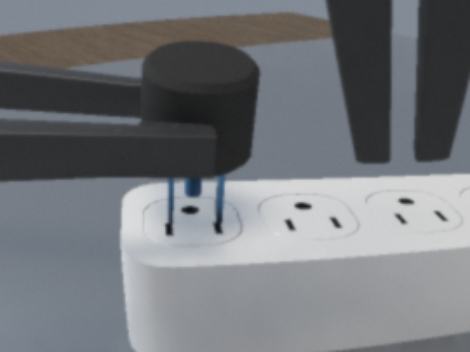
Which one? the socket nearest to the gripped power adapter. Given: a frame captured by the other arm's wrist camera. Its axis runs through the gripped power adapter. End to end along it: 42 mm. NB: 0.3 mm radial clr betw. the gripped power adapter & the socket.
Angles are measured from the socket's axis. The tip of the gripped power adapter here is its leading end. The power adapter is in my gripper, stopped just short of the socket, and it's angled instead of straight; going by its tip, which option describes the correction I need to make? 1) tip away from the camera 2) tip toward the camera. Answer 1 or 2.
2
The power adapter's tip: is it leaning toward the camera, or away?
away
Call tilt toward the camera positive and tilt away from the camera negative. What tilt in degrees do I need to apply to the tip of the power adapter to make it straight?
+11°
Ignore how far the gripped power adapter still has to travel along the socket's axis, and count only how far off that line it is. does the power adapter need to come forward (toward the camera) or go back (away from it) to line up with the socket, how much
forward, 4.2 mm
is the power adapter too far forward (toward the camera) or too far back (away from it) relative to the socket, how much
too far back, 4.2 mm
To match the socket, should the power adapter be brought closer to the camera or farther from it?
Closer
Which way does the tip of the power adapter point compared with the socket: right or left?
Left
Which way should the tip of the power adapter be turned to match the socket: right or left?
Right
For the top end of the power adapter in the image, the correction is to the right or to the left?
left
